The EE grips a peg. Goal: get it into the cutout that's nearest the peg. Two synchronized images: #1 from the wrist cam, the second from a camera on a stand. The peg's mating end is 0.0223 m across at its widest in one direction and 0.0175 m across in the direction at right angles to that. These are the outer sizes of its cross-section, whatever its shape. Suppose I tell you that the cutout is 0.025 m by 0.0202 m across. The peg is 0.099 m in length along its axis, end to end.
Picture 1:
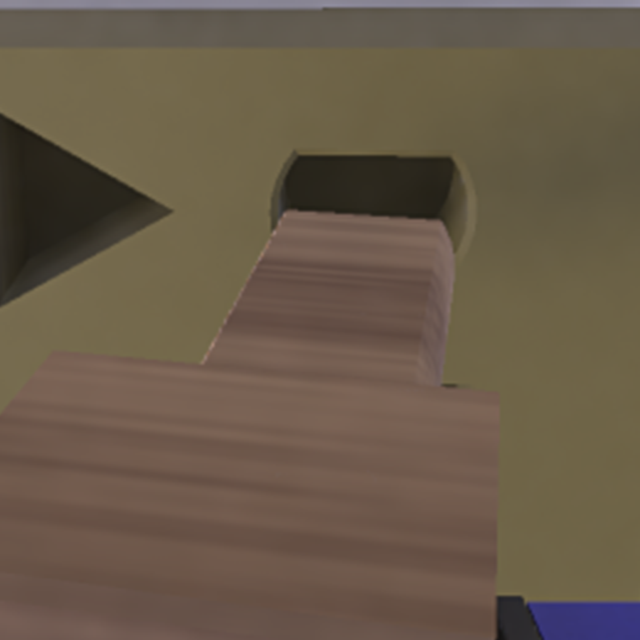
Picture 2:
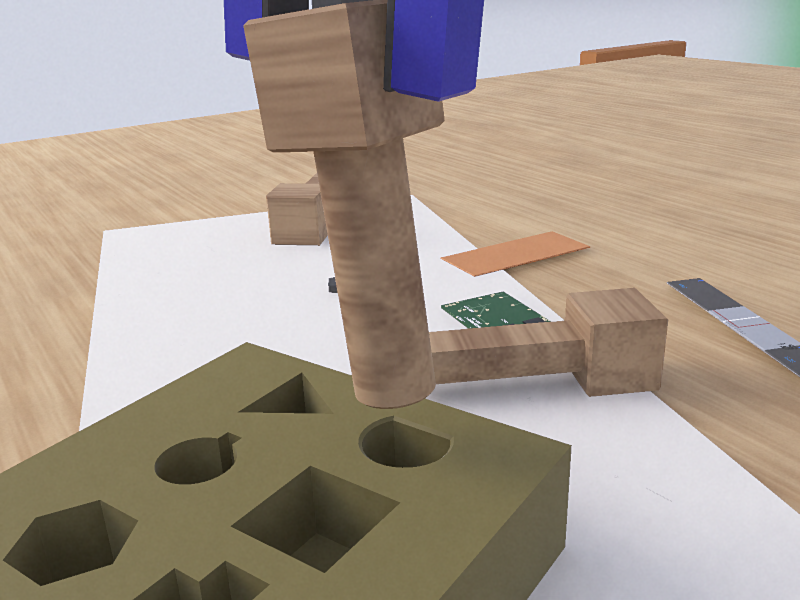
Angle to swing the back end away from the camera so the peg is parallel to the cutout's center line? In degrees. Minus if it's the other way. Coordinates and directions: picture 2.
-4
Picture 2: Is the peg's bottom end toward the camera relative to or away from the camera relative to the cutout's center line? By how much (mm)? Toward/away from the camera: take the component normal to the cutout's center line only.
Toward, 0.2 mm
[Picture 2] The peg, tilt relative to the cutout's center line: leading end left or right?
Right
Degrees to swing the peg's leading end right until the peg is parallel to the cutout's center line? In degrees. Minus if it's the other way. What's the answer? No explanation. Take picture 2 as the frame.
-6
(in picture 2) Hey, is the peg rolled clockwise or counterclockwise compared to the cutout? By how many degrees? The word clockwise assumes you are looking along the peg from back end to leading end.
Clockwise, 1°
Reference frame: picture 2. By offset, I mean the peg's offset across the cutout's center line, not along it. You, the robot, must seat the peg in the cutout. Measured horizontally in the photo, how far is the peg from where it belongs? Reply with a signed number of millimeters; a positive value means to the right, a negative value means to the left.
-2.3 mm
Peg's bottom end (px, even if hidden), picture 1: (361, 263)
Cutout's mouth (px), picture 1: (372, 214)
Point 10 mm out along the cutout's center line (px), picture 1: (374, 237)
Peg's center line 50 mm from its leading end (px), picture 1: (302, 445)
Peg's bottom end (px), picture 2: (395, 391)
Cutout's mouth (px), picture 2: (406, 439)
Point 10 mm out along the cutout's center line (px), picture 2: (405, 409)
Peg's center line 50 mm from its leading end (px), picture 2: (368, 214)
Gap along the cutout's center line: 15.7 mm
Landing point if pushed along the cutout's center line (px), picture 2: (397, 440)
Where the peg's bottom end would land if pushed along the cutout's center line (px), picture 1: (358, 224)
